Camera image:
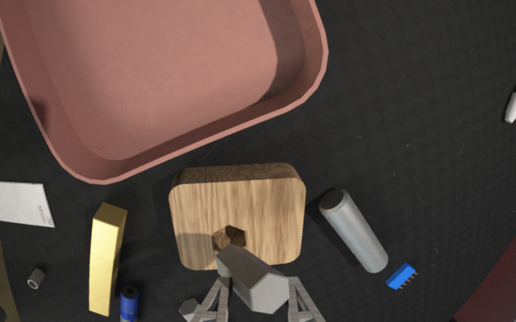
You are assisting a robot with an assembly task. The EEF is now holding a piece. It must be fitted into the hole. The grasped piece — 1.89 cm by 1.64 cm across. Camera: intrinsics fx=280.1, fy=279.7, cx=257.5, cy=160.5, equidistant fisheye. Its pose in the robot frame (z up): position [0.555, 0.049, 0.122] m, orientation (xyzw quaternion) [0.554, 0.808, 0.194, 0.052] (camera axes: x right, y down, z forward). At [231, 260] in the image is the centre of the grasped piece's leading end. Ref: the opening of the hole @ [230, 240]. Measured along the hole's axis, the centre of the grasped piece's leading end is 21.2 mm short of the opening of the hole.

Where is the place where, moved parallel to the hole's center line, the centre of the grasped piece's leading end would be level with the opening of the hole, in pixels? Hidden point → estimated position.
[229, 236]
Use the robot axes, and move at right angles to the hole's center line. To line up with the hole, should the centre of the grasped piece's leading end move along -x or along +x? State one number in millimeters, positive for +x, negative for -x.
3
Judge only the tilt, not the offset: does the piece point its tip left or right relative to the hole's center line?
Left
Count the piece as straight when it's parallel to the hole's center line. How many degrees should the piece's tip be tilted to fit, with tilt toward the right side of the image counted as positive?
18.2°
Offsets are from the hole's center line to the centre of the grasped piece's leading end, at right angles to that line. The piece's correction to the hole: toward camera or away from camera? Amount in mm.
Away from camera, 4 mm.
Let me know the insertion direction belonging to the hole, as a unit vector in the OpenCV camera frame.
[-0.13, -0.37, 0.92]
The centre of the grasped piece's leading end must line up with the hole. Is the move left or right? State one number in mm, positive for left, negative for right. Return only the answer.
0
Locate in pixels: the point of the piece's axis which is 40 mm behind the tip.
[266, 290]
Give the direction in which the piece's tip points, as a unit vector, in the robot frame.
[0.44, -0.15, -0.88]
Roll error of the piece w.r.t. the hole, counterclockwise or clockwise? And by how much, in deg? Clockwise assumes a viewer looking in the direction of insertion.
0.0°
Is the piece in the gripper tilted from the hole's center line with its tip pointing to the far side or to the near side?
Far side
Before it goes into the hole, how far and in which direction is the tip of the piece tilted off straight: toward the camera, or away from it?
21.5° away from the camera
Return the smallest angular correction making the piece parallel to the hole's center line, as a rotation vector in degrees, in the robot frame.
[9, 26, 0]
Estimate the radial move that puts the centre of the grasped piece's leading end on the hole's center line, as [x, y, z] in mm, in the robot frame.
[3.3, 1.6, 0.0]
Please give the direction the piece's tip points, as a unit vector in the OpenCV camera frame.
[-0.42, 0.01, 0.91]
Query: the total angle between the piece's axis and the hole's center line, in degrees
27.9°
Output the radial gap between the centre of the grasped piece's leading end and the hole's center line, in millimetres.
4 mm
